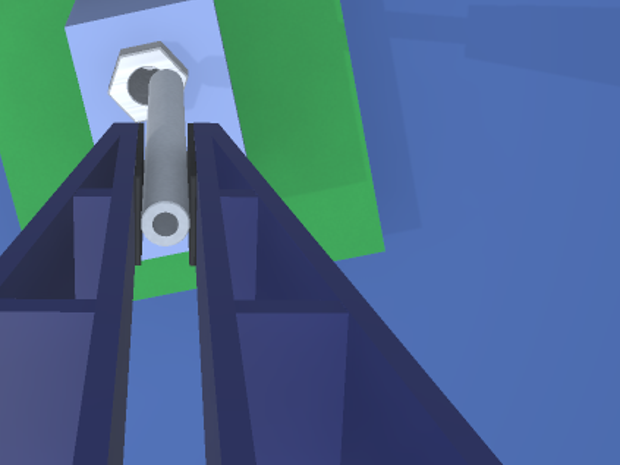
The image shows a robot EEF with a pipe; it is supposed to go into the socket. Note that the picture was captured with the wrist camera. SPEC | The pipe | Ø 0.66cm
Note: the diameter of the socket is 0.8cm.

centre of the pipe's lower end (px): [166, 85]
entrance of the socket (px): [147, 86]
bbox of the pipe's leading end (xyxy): [149, 69, 183, 101]
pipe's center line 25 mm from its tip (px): [165, 128]
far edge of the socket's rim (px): [147, 104]
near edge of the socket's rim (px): [148, 67]
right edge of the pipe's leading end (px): [183, 86]
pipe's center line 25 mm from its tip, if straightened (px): [165, 128]
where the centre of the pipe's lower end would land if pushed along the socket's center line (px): [166, 74]
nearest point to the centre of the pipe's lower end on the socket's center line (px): [147, 97]
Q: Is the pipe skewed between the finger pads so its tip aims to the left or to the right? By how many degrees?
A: 0°
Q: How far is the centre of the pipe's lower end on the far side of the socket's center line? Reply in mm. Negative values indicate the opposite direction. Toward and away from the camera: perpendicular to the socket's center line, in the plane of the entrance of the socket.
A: -2.5
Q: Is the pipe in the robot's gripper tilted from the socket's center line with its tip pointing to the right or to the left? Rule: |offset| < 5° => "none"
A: none
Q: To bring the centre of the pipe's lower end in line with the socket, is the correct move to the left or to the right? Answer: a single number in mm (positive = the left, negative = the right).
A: 3.6
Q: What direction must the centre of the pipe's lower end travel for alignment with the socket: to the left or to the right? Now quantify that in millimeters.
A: 3.6 mm left
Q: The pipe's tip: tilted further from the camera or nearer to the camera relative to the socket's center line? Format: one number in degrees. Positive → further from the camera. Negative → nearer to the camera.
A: 0
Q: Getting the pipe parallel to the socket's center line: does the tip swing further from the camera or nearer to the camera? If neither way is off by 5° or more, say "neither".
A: neither
